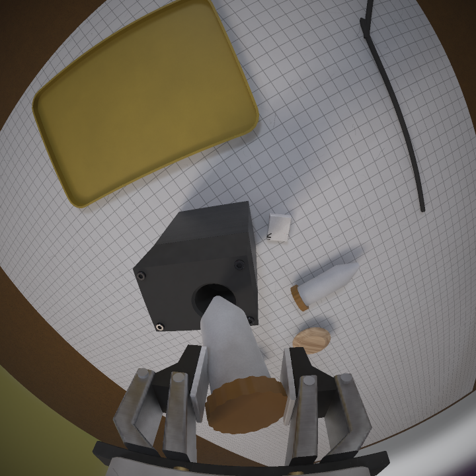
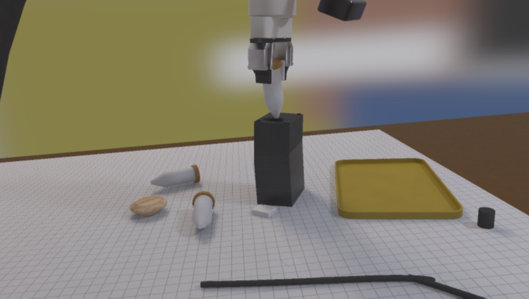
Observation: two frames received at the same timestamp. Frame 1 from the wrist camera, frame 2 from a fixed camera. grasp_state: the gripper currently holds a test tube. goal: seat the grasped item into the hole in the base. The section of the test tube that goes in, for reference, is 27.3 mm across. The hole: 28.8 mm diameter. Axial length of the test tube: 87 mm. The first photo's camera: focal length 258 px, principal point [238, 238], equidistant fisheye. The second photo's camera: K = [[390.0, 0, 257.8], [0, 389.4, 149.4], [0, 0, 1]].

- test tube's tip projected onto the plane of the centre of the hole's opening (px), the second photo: [276, 119]
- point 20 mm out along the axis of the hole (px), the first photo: [210, 321]
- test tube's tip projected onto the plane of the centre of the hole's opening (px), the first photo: [218, 296]
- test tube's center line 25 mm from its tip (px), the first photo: [223, 323]
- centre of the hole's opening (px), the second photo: [274, 119]
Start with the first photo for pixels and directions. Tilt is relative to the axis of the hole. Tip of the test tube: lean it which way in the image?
Right
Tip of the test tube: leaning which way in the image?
Left
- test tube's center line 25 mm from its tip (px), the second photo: [274, 102]
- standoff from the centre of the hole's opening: 3.7 mm
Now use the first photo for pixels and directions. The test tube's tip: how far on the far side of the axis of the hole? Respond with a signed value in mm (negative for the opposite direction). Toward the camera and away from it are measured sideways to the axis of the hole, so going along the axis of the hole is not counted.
-5.8
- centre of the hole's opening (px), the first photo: [214, 303]
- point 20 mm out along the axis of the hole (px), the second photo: [274, 106]
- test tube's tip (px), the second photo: [276, 117]
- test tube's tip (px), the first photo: [217, 300]
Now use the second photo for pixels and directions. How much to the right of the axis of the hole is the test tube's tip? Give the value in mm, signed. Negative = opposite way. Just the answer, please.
3.6
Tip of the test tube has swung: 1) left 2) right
2
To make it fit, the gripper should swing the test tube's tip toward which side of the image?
Left
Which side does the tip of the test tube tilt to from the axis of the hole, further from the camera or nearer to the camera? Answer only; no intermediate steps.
further
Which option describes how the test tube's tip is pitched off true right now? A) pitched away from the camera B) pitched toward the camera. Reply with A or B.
A
